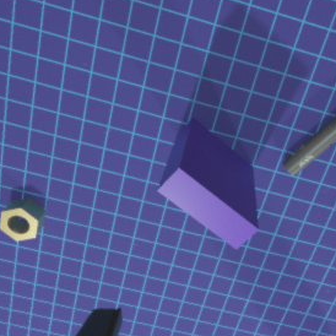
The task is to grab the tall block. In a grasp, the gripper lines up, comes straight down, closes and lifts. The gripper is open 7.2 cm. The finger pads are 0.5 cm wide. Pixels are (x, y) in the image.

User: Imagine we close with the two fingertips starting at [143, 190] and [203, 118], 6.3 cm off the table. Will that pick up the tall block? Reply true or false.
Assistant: true
